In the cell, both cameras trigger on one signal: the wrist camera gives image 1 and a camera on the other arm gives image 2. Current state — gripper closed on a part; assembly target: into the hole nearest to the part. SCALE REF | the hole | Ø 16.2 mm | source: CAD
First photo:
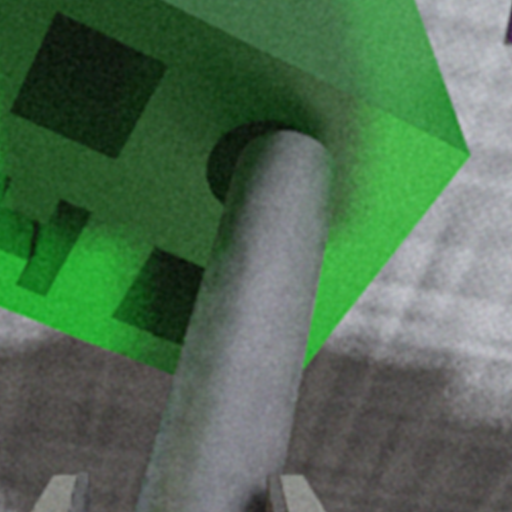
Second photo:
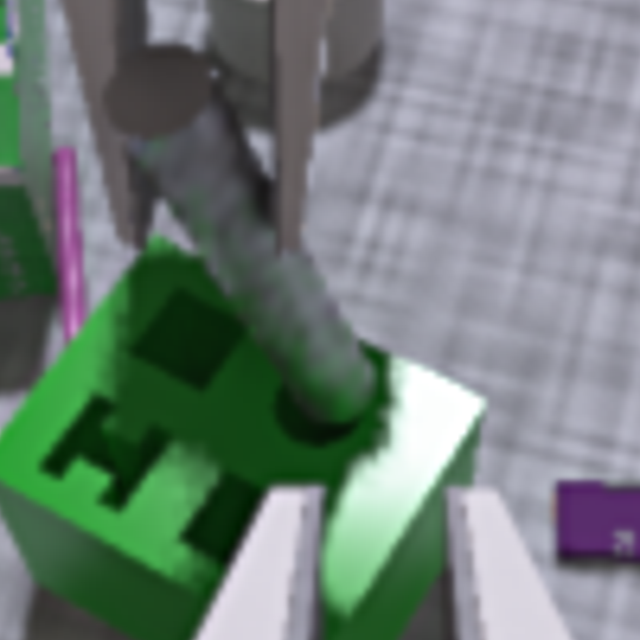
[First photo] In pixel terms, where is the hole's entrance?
(262, 170)
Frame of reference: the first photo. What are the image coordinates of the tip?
(286, 175)
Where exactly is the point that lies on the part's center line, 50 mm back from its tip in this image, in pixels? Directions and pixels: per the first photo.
(221, 443)
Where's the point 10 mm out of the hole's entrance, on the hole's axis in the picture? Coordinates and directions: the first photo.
(265, 209)
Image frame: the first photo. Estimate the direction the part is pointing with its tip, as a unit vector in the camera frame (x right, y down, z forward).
[0.21, -0.72, 0.66]
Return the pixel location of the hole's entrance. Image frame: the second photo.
(318, 406)
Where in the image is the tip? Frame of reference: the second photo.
(335, 385)
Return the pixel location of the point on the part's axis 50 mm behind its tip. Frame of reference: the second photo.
(257, 256)
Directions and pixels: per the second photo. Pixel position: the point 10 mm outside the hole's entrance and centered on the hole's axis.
(316, 379)
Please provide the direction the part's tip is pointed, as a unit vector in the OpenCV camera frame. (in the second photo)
[0.21, 0.39, 0.90]
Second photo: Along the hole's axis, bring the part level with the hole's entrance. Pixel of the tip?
(336, 397)
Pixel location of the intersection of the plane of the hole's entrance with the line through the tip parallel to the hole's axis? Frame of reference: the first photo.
(284, 158)
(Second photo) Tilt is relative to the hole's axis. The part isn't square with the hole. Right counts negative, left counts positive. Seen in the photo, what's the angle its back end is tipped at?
12.4°
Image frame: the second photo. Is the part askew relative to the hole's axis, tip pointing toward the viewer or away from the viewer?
away
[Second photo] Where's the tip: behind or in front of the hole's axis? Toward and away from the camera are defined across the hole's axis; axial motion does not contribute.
behind
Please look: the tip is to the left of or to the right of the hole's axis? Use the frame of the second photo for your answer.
right
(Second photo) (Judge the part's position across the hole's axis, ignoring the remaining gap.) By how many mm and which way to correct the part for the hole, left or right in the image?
3.3 mm left
